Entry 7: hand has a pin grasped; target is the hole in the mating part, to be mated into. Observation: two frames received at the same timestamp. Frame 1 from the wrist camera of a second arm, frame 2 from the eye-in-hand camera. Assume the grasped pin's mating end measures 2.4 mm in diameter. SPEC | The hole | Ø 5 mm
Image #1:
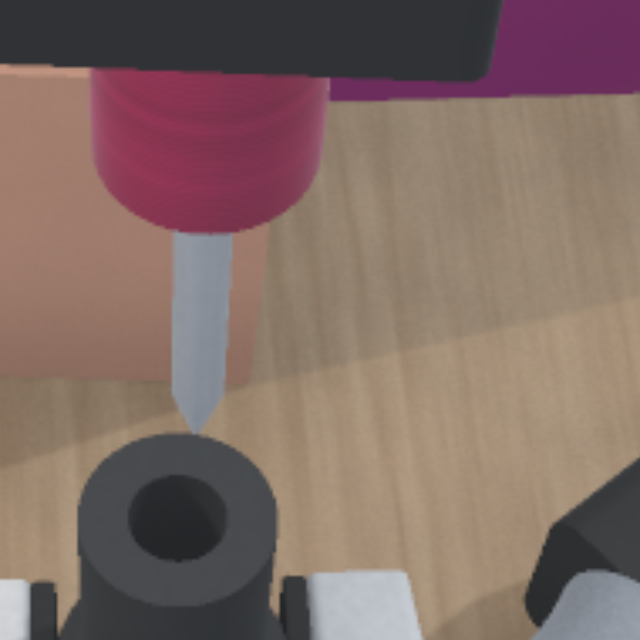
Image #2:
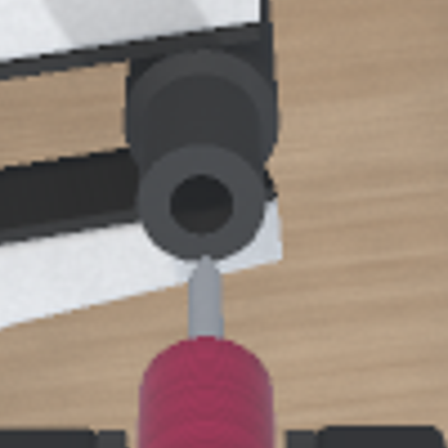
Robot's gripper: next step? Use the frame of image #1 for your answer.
It's lined up and straight, so push it straight in.
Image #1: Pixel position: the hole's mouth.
(177, 518)
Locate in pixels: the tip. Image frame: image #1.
(196, 431)
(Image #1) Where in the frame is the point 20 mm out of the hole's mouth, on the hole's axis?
(186, 278)
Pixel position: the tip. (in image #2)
(205, 257)
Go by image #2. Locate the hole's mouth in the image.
(201, 205)
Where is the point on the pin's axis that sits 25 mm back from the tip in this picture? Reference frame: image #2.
(206, 427)
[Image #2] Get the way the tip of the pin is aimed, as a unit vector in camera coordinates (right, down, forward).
[-0.01, -0.55, 0.83]
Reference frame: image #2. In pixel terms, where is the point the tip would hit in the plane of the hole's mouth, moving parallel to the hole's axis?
(205, 213)
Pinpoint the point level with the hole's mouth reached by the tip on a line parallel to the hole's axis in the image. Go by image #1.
(191, 513)
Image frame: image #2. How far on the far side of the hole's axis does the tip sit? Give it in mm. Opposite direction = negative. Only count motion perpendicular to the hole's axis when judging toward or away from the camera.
0.7
